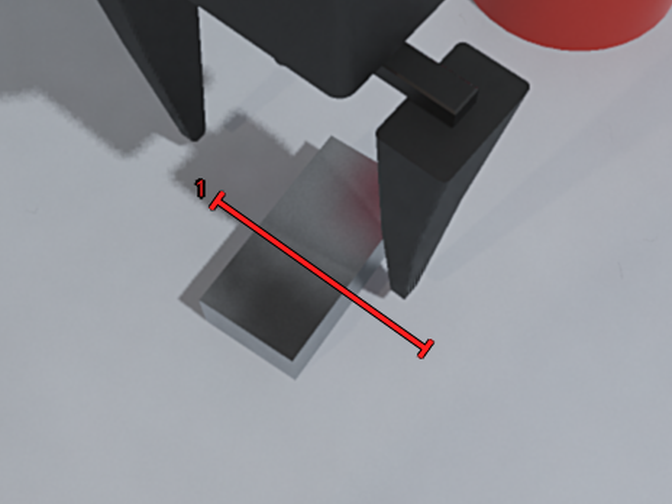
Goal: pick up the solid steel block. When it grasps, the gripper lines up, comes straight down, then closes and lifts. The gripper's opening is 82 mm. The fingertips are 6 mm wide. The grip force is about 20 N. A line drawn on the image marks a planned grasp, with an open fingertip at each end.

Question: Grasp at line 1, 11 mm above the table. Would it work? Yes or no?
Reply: Yes
